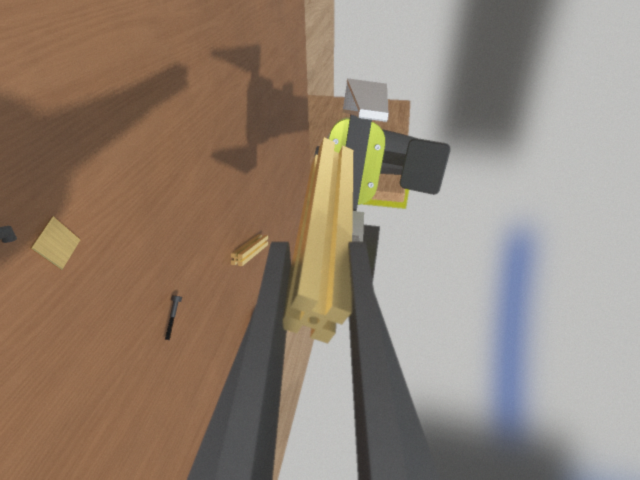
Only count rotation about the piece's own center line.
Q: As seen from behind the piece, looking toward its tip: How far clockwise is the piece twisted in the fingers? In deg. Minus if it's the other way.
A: 24

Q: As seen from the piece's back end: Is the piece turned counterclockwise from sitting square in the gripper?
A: no
